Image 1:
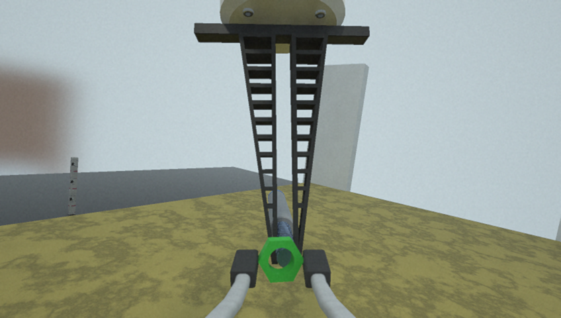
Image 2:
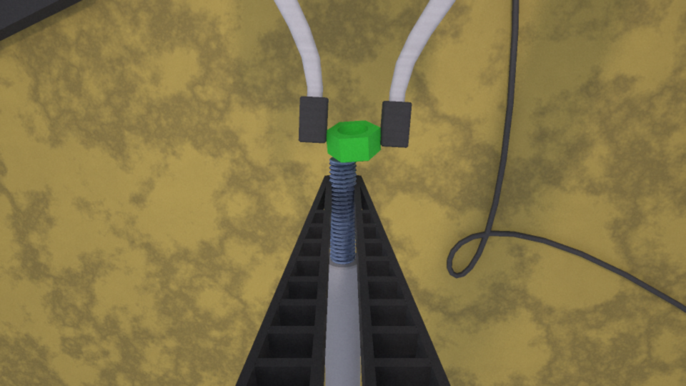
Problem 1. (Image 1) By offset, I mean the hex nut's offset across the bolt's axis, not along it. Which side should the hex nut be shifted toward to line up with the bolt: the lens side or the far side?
the far side
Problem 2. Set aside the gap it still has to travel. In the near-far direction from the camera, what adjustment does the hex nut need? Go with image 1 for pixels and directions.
Move it farther from the camera.
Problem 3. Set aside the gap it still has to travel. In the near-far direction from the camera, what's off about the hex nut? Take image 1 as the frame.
It's too near the camera.
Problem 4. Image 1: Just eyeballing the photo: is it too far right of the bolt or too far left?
It's too far left.
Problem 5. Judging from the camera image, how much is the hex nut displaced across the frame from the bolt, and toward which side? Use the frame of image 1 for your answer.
3.6 mm toward the left
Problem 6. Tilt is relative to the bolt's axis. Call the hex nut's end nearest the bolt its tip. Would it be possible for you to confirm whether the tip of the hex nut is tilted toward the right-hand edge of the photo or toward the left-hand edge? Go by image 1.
It is tilted toward the left-hand edge.
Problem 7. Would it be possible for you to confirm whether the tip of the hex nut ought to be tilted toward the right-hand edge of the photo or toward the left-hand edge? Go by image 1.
It ought to be tilted toward the right-hand edge.
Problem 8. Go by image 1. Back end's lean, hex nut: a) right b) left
a
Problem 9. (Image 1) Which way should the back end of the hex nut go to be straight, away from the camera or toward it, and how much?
Away from the camera, 9 degrees.
